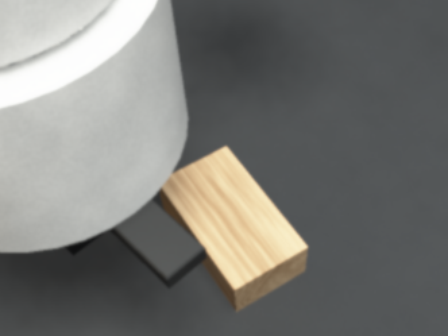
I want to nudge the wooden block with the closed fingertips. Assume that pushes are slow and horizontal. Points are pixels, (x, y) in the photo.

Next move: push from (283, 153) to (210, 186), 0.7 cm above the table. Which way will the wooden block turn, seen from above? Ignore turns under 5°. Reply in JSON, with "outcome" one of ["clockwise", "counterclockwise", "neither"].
{"outcome": "counterclockwise"}
